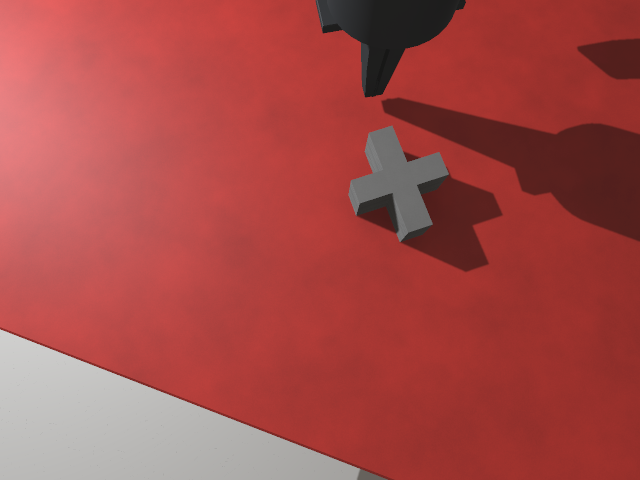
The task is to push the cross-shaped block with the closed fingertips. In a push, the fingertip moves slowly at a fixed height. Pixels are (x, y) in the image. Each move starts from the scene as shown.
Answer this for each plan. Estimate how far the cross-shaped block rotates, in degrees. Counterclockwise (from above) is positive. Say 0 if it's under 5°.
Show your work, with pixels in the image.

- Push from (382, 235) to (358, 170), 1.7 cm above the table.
Center of mass: (396, 185)
Looking along the push, its line passes 2.3 cm left of the center of mass.
Pushing on the left turns it clockwise.
Answer: -44

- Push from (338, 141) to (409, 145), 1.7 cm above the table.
Center of mass: (396, 185)
Looking along the push, its line passes 3.3 cm left of the center of mass.
Pushing on the left turns it clockwise.
Answer: -46

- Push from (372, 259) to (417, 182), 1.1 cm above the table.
Center of mass: (396, 185)
Looking along the push, its line passes 1.3 cm right of the center of mass.
Pushing on the right turns it counterclockwise.
Answer: 42

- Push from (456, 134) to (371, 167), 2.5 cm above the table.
Center of mass: (396, 185)
Looking along the push, its line passes 1.7 cm right of the center of mass.
Pushing on the right turns it counterclockwise.
Answer: 33

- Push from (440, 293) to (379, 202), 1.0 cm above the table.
Center of mass: (396, 185)
Looking along the push, its line passes 1.6 cm left of the center of mass.
Pushing on the left turns it clockwise.
Answer: -19

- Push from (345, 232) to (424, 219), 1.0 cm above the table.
Center of mass: (396, 185)
Looking along the push, its line passes 2.9 cm right of the center of mass.
Pushing on the right turns it counterclockwise.
Answer: 37
